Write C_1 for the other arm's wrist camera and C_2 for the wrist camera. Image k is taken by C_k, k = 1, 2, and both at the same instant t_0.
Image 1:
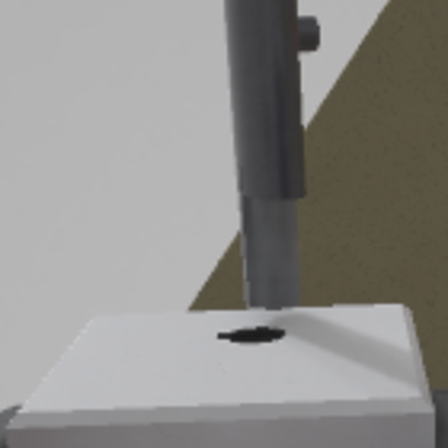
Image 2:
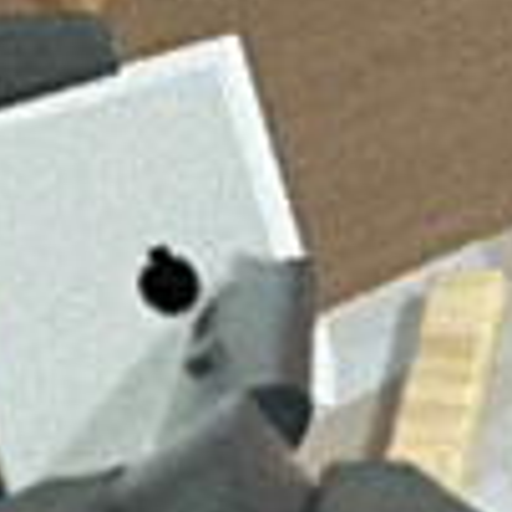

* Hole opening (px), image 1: [256, 335]
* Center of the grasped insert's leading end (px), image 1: [277, 304]
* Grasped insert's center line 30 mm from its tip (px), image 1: [260, 12]
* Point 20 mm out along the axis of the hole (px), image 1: [242, 134]
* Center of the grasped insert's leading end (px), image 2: [259, 280]
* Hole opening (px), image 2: [169, 285]
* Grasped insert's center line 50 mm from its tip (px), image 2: [230, 429]
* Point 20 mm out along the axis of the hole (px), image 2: [147, 334]
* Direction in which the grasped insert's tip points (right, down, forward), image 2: [-0.04, -0.34, 0.94]
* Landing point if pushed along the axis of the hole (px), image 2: [260, 278]
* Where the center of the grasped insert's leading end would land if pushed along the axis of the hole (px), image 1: [278, 313]
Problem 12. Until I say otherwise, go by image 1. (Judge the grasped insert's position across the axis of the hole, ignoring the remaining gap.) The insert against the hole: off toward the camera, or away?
away
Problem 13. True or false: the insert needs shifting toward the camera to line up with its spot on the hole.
True
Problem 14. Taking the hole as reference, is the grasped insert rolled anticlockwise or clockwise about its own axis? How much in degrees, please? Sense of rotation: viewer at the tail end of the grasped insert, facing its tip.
Anticlockwise, 19°
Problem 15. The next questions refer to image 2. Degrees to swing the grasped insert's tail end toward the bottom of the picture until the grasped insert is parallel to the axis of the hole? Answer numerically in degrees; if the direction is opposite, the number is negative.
0
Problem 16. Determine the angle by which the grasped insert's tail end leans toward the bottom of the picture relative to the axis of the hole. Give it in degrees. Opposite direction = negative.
0
